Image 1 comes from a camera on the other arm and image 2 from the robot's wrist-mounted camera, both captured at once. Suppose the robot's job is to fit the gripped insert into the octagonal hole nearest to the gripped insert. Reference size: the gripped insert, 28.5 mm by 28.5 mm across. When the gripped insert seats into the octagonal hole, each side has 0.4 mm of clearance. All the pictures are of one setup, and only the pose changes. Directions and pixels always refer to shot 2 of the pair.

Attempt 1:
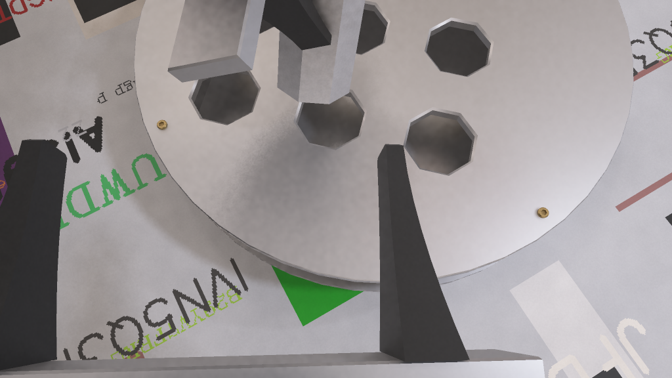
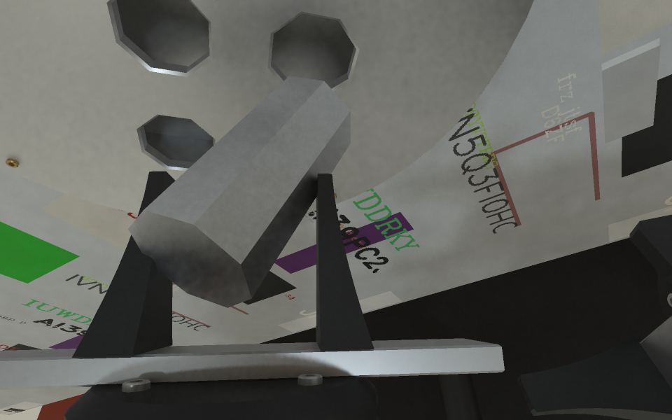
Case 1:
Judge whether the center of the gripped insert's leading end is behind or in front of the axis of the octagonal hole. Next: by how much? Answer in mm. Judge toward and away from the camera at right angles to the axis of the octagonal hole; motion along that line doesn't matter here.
Behind, 6.4 mm
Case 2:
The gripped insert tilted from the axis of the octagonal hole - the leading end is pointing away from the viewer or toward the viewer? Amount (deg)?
Away, 6.8 deg
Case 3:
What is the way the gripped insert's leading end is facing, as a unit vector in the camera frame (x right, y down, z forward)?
[0.36, -0.65, 0.67]
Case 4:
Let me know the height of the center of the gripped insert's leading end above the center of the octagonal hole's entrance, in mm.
26.6 mm

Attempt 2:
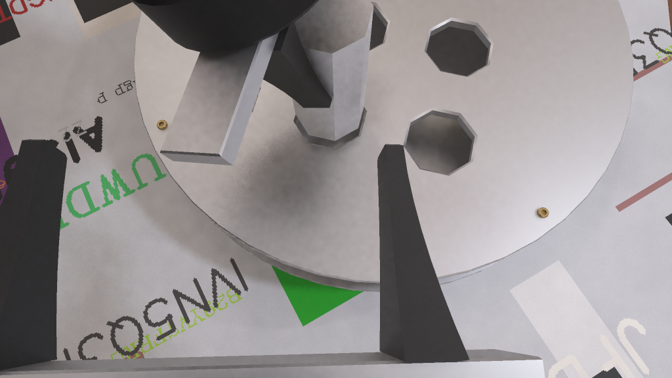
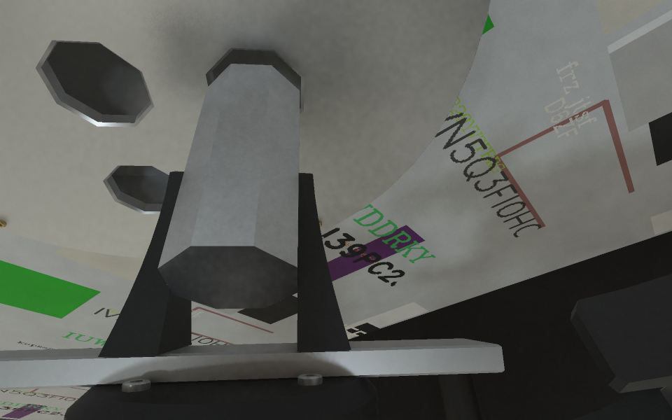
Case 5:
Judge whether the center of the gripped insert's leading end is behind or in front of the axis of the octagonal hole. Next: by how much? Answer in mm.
0.0 mm
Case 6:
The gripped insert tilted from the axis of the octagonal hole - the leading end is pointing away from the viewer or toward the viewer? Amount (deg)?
0.0 deg
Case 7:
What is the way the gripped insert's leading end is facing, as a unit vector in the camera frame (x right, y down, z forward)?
[-0.05, -0.78, 0.62]
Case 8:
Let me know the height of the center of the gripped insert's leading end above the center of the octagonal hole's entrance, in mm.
6.3 mm
